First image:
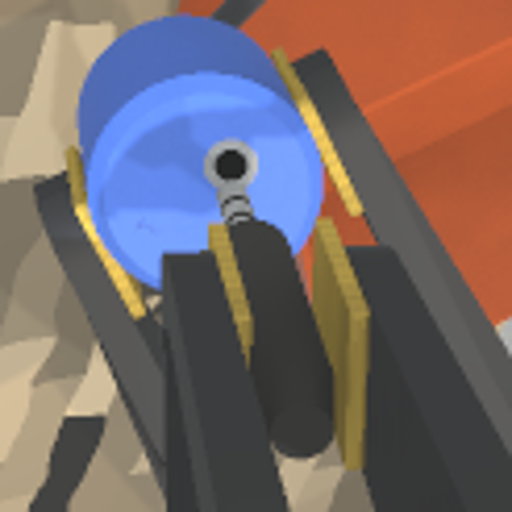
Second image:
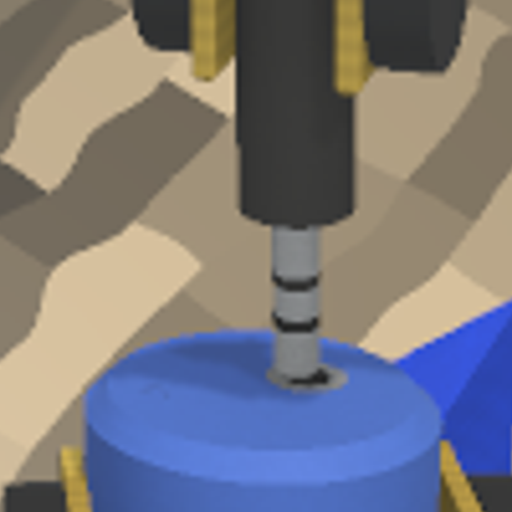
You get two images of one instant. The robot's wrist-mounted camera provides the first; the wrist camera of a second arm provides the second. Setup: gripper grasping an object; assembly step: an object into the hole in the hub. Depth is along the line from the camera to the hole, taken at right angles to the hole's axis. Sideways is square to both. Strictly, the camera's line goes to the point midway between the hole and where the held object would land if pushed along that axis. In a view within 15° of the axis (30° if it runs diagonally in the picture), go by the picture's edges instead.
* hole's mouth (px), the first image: (230, 165)
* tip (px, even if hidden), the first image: (231, 191)
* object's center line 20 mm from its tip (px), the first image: (259, 285)
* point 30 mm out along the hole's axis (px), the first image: (274, 278)
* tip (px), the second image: (296, 372)
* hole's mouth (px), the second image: (306, 376)
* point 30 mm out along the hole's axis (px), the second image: (316, 2)
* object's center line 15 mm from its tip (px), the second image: (295, 193)
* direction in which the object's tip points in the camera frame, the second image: [0.06, 0.94, 0.33]
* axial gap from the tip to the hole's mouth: 1 mm
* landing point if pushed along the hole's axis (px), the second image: (295, 388)
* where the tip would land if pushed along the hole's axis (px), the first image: (229, 187)

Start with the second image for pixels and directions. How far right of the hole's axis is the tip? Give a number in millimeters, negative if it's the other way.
-1

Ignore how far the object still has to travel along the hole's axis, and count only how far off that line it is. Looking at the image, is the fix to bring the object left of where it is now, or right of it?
The fix is to bring it right.

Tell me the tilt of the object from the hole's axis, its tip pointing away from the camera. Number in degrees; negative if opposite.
6

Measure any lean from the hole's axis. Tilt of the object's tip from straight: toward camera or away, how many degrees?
Away, 6°

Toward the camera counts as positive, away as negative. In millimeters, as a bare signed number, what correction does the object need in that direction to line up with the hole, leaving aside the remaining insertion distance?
-2

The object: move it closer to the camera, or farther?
Farther
